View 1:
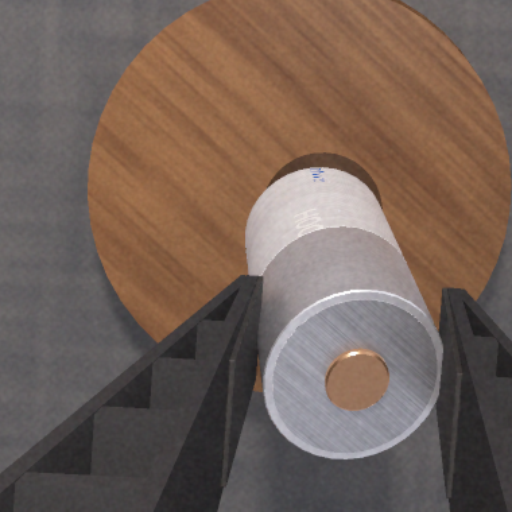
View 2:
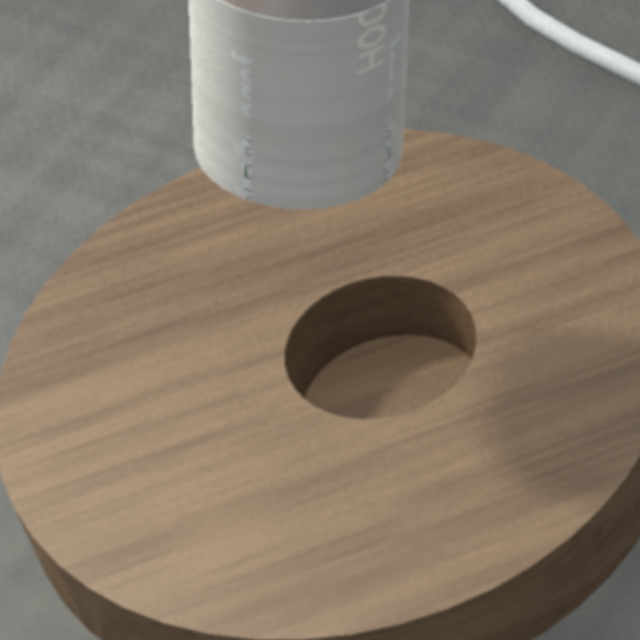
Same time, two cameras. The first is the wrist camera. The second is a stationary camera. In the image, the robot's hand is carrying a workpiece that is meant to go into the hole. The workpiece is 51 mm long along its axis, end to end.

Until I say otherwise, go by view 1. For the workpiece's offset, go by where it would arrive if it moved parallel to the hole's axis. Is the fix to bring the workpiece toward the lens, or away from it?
Away from the lens, 5.7 mm.

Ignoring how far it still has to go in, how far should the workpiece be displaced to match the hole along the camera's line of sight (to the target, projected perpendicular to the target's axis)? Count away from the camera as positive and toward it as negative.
+5.7 mm

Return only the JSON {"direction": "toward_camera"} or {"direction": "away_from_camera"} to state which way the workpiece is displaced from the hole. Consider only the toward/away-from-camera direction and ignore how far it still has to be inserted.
{"direction": "toward_camera"}

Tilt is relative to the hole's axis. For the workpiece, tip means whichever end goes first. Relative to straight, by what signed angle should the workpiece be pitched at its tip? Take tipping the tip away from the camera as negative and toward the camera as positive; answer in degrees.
-5°

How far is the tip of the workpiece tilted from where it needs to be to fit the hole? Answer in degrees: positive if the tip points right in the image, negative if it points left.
-11°

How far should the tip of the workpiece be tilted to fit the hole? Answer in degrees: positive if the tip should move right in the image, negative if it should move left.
+11°

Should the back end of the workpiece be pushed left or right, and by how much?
Left, 11°
